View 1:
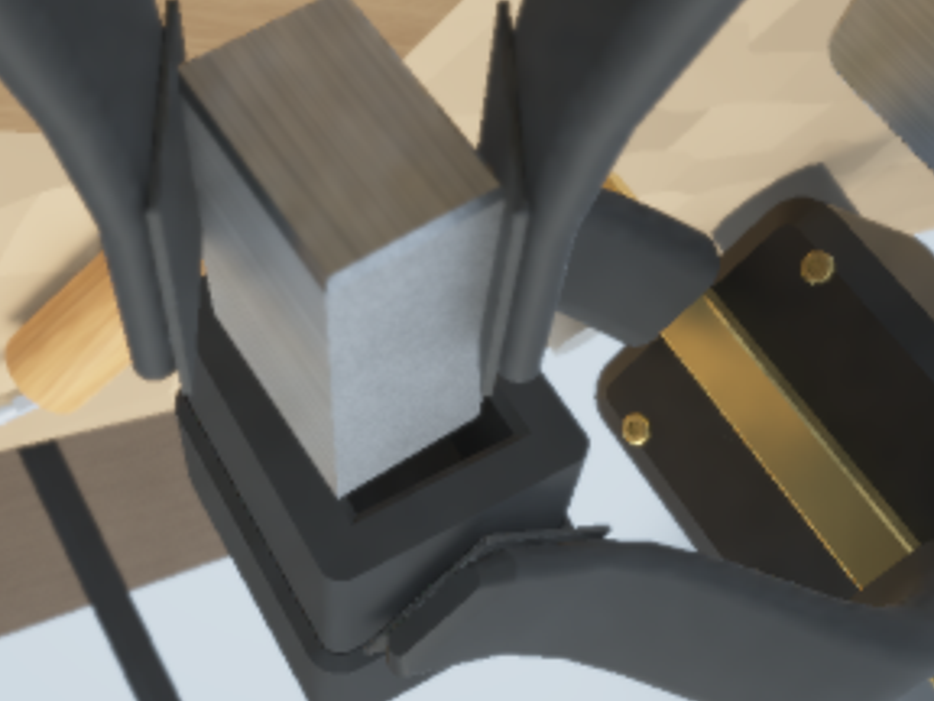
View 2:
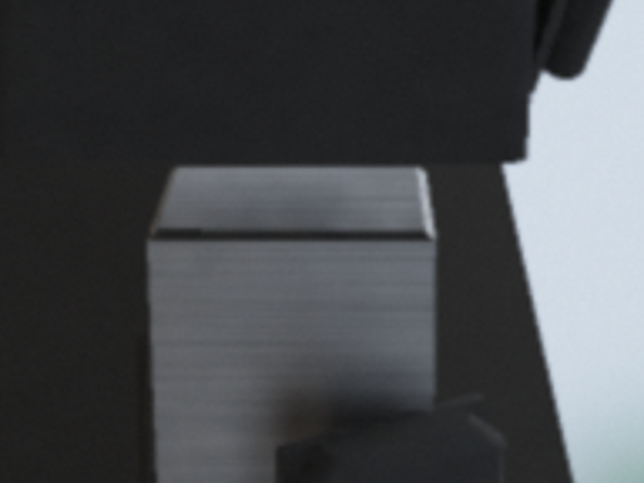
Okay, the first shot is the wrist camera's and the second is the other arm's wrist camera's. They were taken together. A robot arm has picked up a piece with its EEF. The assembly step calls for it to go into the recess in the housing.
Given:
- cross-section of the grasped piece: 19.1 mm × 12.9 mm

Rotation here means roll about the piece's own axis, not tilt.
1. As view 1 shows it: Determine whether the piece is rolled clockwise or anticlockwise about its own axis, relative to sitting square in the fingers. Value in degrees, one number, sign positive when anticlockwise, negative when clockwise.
32
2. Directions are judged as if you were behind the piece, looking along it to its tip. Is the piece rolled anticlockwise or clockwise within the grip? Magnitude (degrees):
32° anticlockwise
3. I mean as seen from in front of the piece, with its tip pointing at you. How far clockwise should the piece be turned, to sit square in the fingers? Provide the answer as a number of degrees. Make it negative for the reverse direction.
-32
